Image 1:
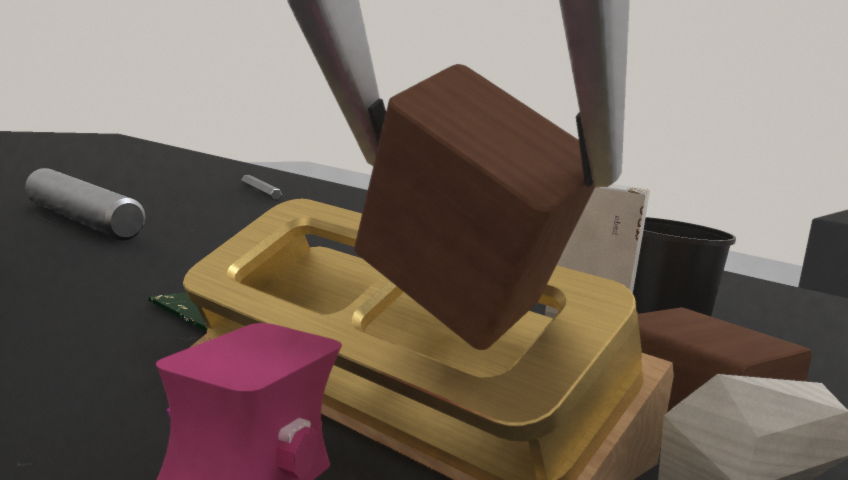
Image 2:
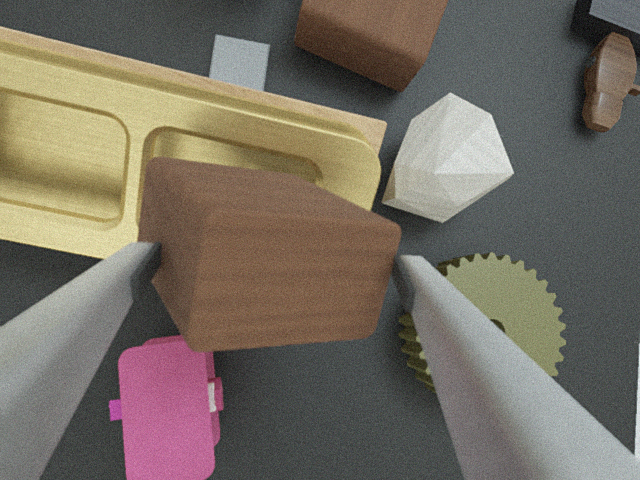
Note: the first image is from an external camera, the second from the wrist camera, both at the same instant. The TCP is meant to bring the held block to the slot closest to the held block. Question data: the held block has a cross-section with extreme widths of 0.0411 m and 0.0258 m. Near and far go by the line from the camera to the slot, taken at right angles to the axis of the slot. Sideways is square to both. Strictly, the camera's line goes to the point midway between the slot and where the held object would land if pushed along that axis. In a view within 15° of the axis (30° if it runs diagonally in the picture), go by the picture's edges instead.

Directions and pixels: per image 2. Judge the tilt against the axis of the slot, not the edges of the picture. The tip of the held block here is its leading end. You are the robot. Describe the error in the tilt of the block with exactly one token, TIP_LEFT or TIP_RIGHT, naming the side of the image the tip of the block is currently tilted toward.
TIP_LEFT
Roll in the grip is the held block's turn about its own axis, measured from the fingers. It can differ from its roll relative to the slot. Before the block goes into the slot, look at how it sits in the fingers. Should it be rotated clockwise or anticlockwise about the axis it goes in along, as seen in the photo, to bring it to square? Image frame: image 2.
It should be rotated anticlockwise.
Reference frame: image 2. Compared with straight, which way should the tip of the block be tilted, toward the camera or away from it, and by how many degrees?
Toward the camera, 14°
